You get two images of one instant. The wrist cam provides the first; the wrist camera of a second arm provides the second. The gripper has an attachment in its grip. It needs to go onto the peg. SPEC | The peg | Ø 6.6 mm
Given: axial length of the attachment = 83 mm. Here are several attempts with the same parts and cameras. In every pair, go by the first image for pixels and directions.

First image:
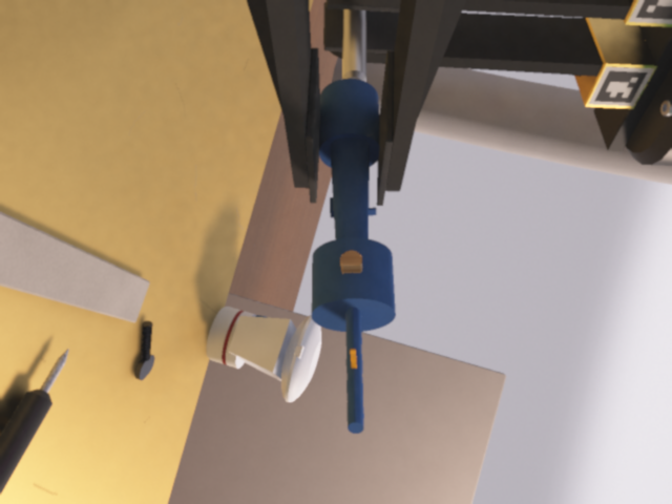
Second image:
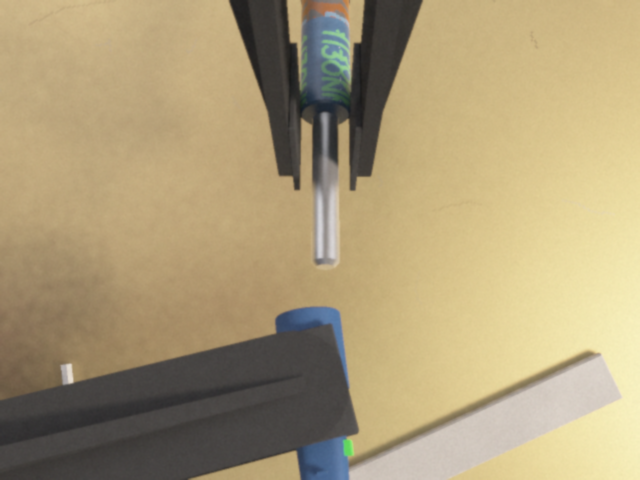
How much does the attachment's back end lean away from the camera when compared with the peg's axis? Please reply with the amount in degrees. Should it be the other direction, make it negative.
7
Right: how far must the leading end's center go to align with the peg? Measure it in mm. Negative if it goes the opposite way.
1.3
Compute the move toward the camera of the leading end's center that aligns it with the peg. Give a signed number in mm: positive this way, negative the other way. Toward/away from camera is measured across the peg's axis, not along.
-4.2
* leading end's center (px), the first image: [348, 98]
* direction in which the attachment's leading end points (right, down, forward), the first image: [-0.01, -0.88, 0.48]

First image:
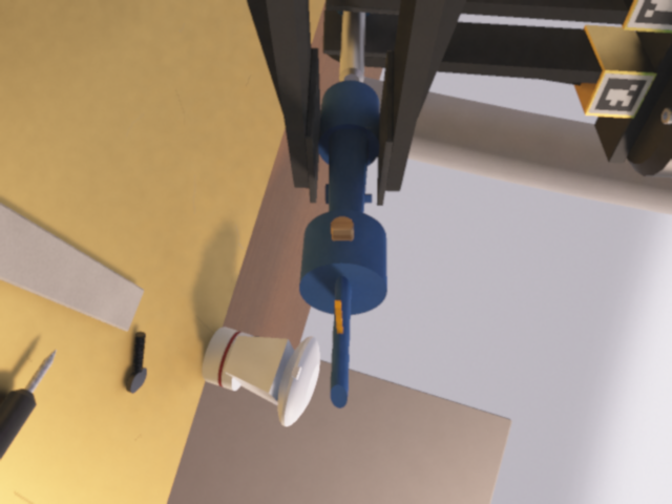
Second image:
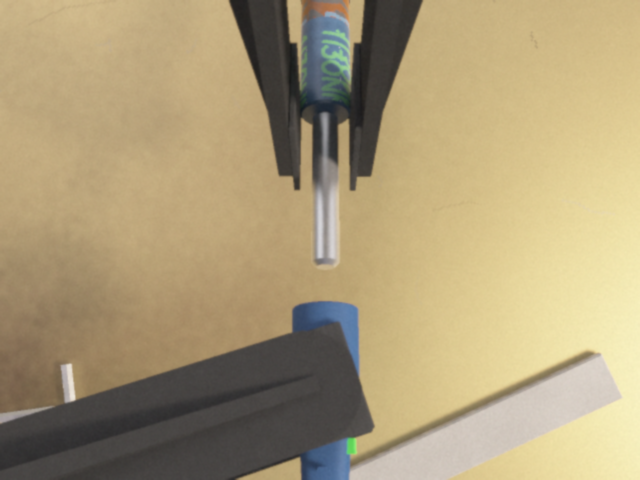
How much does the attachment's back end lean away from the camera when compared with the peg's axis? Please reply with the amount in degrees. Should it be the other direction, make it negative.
0
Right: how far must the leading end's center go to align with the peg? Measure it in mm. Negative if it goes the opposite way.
0.0
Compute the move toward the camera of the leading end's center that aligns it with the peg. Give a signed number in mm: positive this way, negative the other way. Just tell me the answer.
0.0
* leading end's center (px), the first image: [350, 103]
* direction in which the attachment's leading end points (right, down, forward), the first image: [0.04, -0.77, 0.64]

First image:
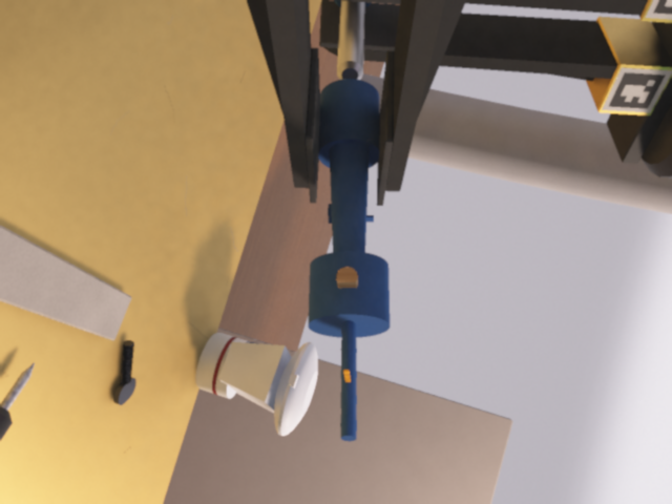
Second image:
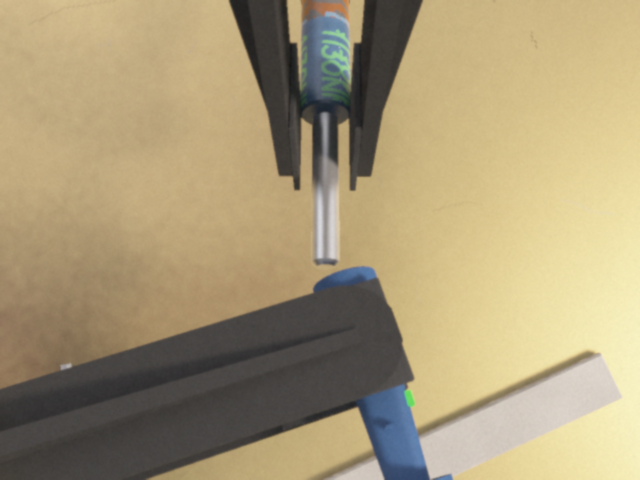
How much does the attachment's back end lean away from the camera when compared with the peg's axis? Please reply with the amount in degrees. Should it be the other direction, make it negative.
16
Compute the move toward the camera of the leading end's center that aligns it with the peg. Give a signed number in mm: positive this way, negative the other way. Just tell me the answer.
4.2
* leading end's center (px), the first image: [349, 96]
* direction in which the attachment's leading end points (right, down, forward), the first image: [0.01, -0.92, 0.39]

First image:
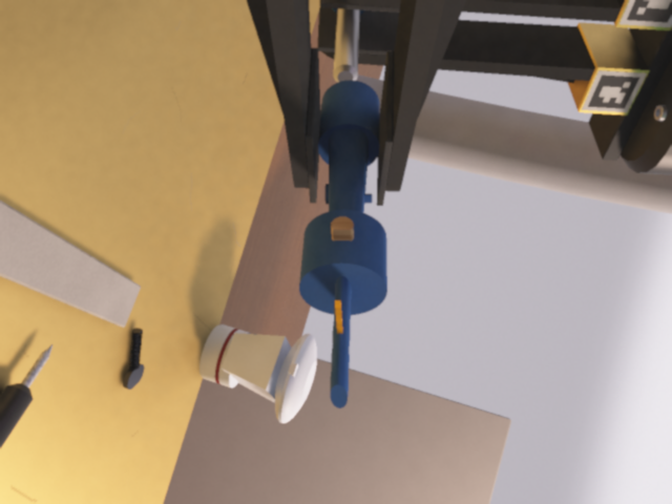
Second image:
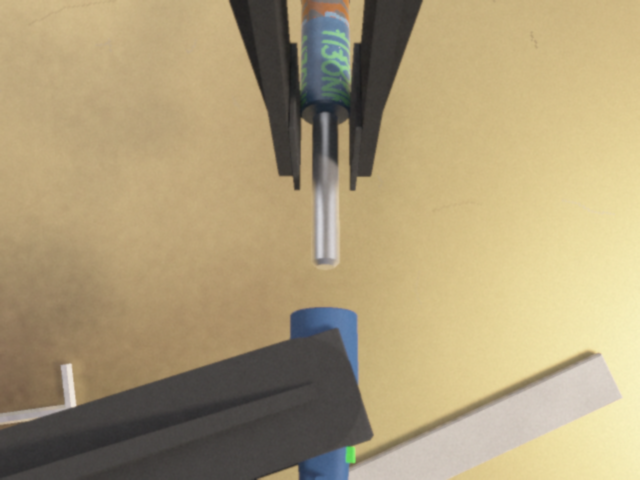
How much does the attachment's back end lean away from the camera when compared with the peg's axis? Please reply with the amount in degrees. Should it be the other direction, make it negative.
0
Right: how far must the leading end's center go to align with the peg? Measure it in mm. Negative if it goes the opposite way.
-1.7
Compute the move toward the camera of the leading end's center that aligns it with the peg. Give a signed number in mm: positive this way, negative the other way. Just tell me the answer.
-0.3
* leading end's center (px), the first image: [350, 103]
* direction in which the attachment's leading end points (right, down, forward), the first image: [0.04, -0.77, 0.64]
